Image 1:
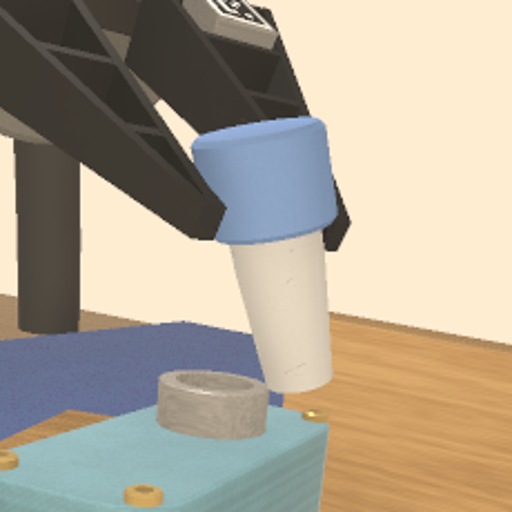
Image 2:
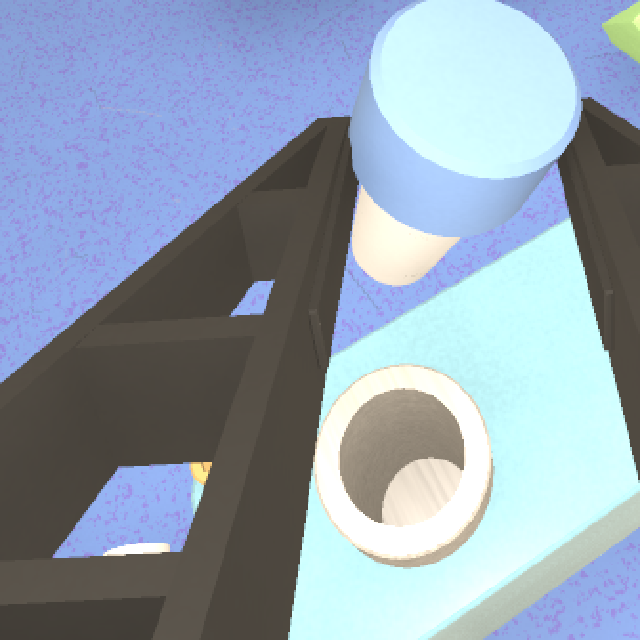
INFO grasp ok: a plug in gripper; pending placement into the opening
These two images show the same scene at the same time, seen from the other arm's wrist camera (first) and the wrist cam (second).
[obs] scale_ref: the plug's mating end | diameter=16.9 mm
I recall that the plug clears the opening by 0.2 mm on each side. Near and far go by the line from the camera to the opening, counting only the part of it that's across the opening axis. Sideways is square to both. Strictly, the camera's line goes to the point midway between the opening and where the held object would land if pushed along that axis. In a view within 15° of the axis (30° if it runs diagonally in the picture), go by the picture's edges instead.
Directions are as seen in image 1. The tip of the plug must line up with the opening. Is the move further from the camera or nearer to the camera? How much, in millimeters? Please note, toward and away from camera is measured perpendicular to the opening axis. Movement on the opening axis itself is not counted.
further, 21.9 mm
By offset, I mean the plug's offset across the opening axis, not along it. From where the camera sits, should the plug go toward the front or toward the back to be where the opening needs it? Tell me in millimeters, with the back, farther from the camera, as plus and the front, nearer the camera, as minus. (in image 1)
+21.9 mm
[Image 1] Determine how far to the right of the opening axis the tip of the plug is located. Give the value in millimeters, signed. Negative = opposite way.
17.5
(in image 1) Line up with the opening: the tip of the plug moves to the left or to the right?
left
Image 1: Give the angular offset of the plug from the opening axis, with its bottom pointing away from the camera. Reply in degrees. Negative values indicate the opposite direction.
10
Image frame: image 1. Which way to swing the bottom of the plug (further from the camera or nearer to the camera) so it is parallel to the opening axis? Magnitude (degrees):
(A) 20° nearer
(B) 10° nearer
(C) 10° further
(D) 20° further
B
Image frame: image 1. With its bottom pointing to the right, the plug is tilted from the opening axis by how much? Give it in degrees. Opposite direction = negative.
16
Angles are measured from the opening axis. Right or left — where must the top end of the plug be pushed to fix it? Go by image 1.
It must be pushed to the right.
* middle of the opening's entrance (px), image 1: (214, 381)
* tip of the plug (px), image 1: (299, 380)
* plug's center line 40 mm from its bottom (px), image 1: (263, 166)
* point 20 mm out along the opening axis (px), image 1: (222, 289)
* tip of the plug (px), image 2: (394, 242)
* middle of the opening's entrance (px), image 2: (401, 454)
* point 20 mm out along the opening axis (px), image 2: (382, 416)
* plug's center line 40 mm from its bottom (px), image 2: (465, 103)
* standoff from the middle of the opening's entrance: 6.5 mm
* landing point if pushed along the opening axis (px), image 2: (399, 260)
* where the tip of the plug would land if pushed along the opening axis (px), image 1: (296, 412)
